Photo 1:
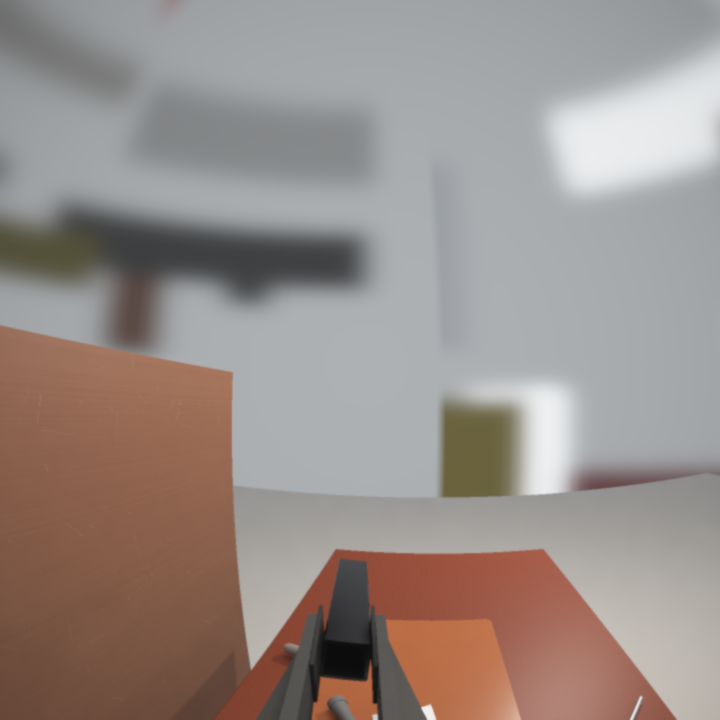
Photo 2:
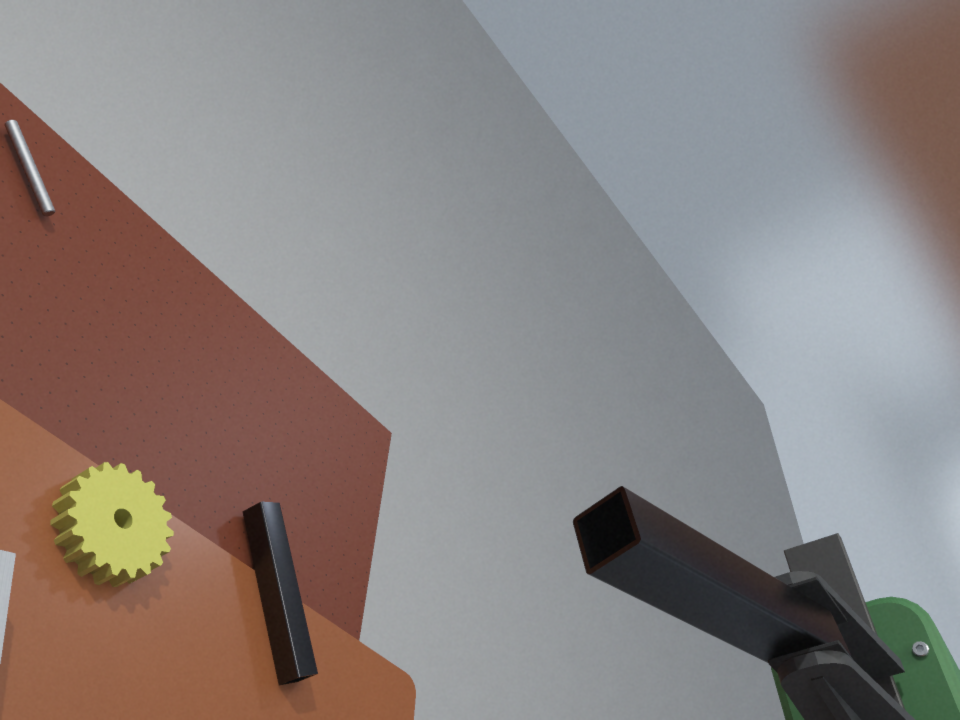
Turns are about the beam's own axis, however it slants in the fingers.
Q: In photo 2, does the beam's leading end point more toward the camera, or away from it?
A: toward

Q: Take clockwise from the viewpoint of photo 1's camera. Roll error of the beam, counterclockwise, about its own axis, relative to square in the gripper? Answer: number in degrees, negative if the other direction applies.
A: -6.5
